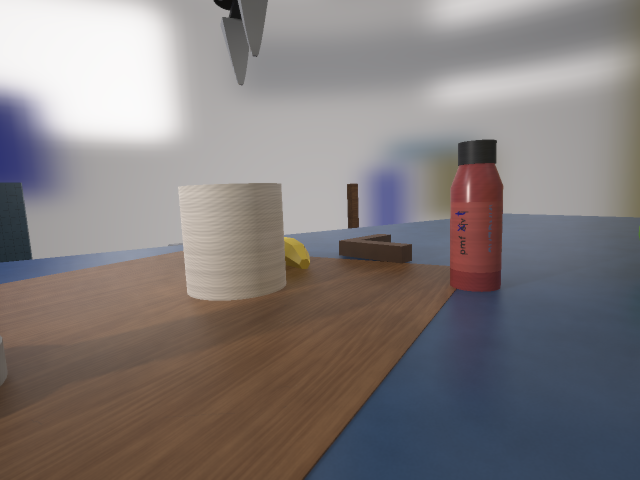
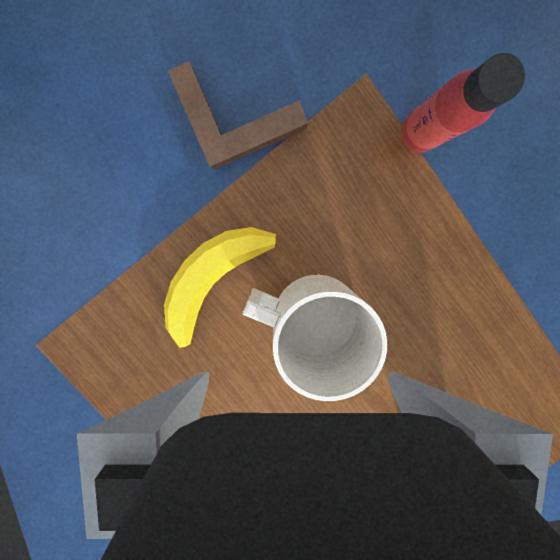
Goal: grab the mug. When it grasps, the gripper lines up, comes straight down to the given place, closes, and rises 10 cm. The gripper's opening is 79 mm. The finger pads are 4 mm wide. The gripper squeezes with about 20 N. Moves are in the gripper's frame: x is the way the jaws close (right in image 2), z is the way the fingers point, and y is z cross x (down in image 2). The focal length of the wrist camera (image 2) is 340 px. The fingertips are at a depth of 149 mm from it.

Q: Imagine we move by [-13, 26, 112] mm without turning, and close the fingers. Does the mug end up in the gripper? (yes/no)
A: yes

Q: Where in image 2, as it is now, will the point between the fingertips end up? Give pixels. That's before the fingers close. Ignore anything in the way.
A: [272, 345]

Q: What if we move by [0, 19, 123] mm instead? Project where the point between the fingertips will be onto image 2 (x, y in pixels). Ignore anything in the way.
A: [288, 332]

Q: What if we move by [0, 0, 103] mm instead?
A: [290, 316]

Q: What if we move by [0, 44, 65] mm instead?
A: [291, 397]

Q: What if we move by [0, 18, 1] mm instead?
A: [298, 414]
